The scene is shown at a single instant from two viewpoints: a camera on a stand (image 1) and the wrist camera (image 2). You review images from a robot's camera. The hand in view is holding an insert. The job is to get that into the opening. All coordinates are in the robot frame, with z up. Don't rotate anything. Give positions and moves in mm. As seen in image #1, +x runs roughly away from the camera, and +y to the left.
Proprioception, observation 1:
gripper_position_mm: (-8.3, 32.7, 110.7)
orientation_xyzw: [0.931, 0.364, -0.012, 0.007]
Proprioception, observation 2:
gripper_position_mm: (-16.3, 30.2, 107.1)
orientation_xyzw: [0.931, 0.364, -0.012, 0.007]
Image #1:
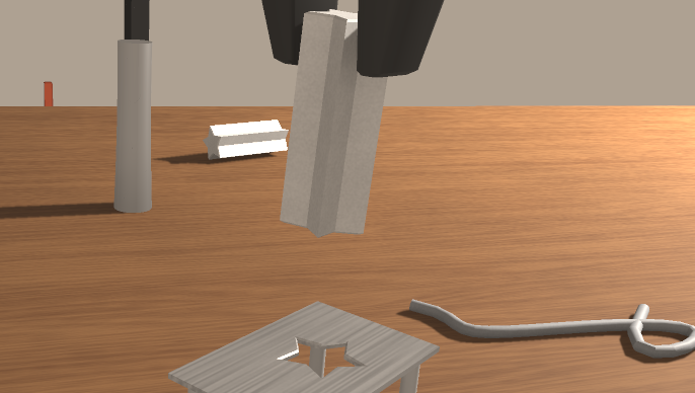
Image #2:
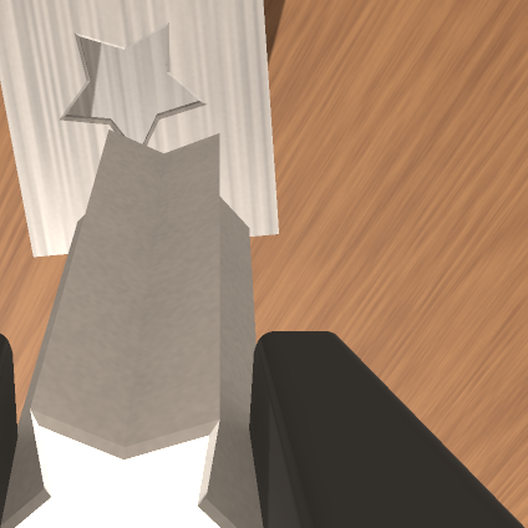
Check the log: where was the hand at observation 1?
(-8.3, 32.7, 110.7)
